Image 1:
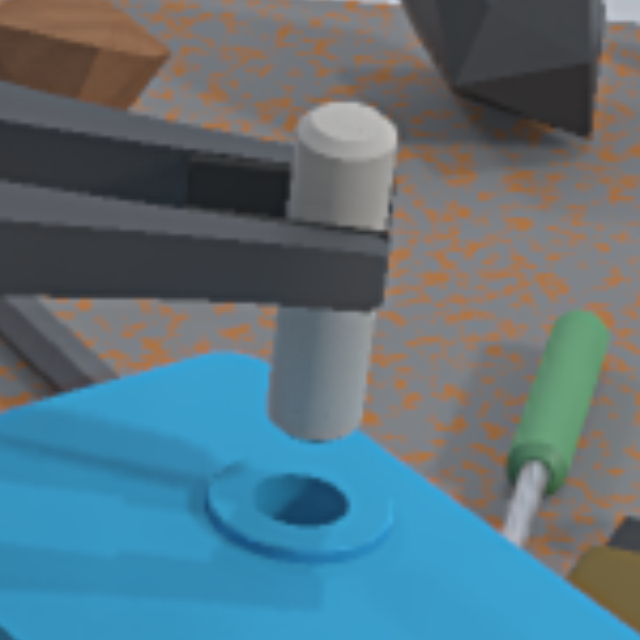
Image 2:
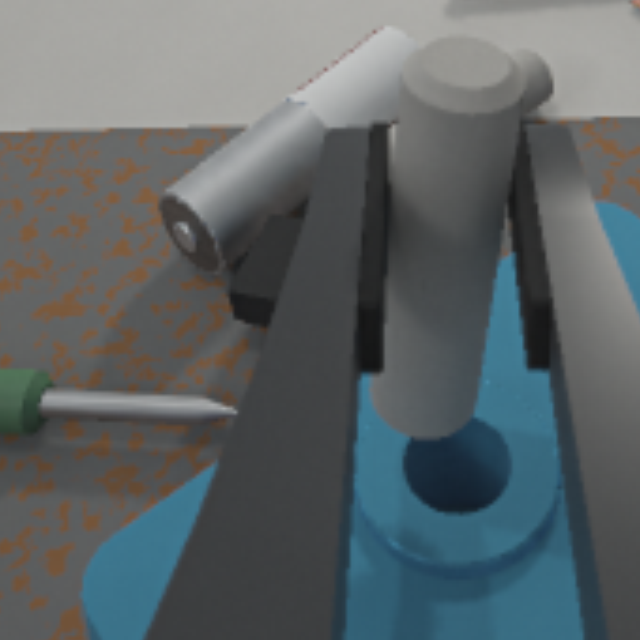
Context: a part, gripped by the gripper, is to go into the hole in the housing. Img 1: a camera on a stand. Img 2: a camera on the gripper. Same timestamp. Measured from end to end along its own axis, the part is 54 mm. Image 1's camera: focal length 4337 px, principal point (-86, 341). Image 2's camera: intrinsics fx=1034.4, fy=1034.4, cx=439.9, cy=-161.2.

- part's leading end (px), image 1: (312, 422)
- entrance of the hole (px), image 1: (299, 500)
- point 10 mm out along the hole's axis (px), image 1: (307, 444)
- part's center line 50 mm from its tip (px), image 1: (345, 146)
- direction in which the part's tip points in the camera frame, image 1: [-0.04, 0.82, 0.58]
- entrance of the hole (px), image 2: (457, 462)
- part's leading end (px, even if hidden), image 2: (422, 400)
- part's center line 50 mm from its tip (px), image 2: (461, 92)
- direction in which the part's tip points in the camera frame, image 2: [-0.10, 0.93, 0.36]
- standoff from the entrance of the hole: 11.2 mm
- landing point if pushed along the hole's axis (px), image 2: (423, 459)
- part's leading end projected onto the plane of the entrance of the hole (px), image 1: (304, 484)

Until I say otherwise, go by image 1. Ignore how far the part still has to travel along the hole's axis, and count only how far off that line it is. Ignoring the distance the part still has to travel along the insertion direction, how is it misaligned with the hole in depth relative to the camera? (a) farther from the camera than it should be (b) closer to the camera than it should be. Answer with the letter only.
a

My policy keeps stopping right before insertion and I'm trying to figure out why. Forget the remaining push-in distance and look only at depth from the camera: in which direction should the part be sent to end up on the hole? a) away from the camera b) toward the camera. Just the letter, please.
b

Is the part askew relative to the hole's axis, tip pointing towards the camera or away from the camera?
away

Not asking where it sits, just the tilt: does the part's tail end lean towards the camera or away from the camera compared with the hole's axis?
towards
